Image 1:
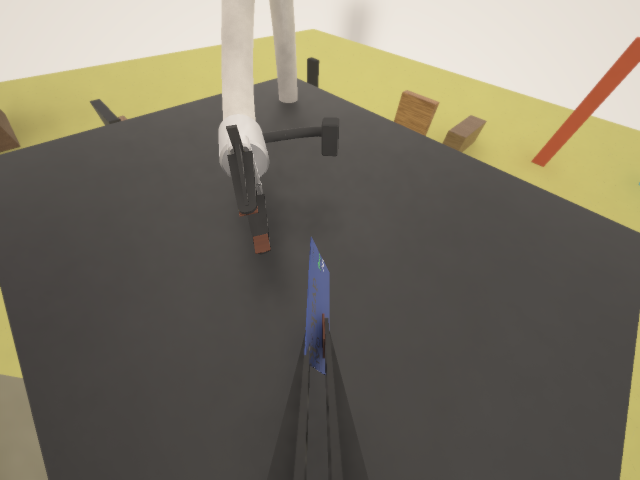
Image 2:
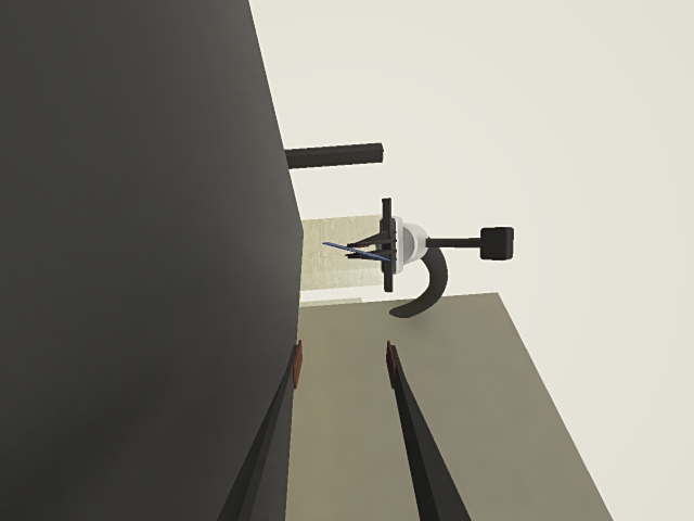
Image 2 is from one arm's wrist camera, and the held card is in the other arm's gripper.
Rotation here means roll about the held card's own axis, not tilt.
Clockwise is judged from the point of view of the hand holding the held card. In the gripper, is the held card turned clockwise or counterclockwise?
Counterclockwise
